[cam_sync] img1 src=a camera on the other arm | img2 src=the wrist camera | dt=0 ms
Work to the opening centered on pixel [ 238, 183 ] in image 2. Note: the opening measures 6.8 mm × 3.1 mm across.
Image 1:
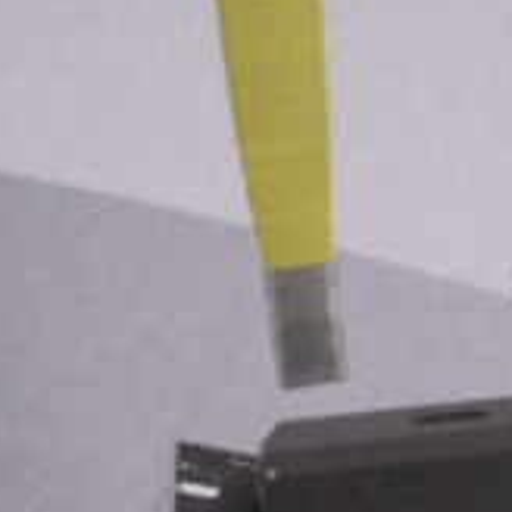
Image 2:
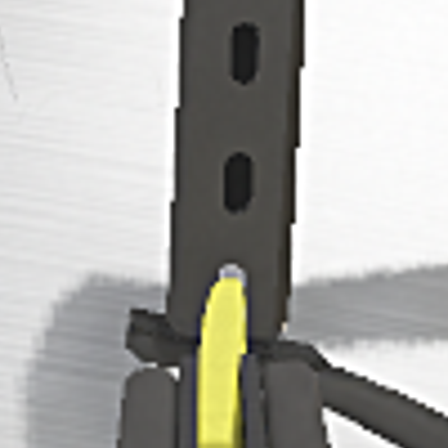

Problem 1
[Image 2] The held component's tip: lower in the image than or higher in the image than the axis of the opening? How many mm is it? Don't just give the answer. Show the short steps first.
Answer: Leading end at [232, 292], opening at [238, 183]
Gap along the axis ≈ 4.2 mm
Pushed straight in, it lands at [230, 287]
Its miss has a component of 104.2 px toward the bottom of the picture
Scale that way ≈ 9.23 px/mm
Offset = 104.2 / 9.23 = 11.3 mm
Answer: 11.3 mm lower
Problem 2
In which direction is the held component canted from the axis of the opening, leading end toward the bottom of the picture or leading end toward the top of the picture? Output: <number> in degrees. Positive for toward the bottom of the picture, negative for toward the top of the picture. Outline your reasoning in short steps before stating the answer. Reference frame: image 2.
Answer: Leading end at [232, 292]
50 mm back along its center line: [224, 395]
If it were straight, that would be at [258, 378]
The difference has a component of 16.6 px toward the bottom of the picture
At about 13.59 px/mm, that's 16.6 / 13.59 = 1.2 mm
Its tail end leans asin(1.2 / 50) = 1° that way, so its leading end points toward the top of the picture
Answer: -1
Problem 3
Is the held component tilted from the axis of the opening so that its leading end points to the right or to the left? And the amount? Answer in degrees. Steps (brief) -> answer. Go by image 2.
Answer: Leading end at [232, 292]
50 mm back along its center line: [224, 395]
If it were straight, that would be at [258, 378]
The difference has a component of 34.4 px to the left
At about 13.83 px/mm, that's 34.4 / 13.83 = 2.5 mm
Its tail end leans asin(2.5 / 50) = 3° that way, so its leading end points to the right
Answer: 3 degrees right
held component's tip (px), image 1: [314, 383]
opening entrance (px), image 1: [449, 417]
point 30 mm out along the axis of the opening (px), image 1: [424, 67]
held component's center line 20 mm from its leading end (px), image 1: [285, 150]
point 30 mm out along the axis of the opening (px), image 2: [252, 201]
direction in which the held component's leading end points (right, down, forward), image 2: [0.04, -0.30, 0.95]
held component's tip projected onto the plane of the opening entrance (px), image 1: [319, 430]
